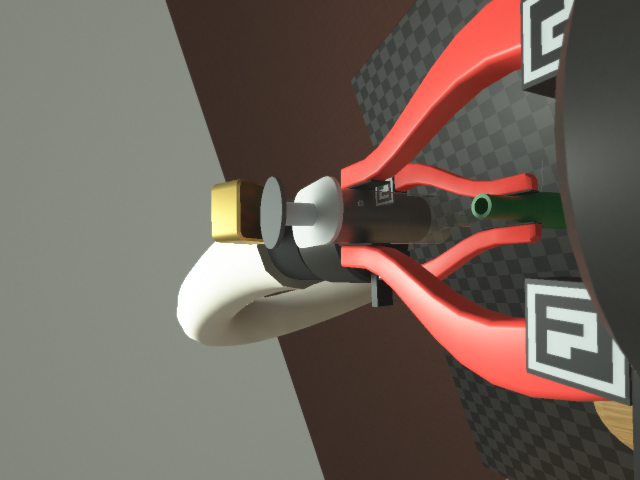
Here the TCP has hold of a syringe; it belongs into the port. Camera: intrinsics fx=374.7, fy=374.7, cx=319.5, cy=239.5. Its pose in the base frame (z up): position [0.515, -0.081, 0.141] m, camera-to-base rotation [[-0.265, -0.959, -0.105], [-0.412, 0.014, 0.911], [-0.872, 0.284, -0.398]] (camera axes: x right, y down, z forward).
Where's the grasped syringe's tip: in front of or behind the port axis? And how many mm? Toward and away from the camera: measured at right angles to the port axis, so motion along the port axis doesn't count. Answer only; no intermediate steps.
Behind, 3.8 mm
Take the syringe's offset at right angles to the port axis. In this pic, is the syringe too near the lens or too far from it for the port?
Too far
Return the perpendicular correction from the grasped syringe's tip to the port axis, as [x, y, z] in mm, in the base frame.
[5.8, -4.5, -1.8]
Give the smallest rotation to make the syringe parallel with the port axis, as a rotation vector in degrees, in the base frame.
[0, 0, 0]
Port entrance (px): x=481, y=206
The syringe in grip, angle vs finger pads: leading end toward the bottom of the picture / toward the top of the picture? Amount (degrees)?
0°
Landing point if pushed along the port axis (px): x=472, y=221
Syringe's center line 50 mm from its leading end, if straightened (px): x=367, y=217
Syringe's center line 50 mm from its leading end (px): x=368, y=217
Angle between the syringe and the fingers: 90°
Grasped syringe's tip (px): x=469, y=221
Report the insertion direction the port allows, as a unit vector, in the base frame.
[-0.29, 0.00, -0.96]
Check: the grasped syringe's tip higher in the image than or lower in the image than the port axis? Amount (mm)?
Lower, 6.6 mm
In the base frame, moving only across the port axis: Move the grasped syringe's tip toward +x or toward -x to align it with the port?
+x
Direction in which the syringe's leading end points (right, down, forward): [0.91, 0.01, 0.42]
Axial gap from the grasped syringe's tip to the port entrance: 2.0 mm
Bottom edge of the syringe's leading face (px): x=468, y=226
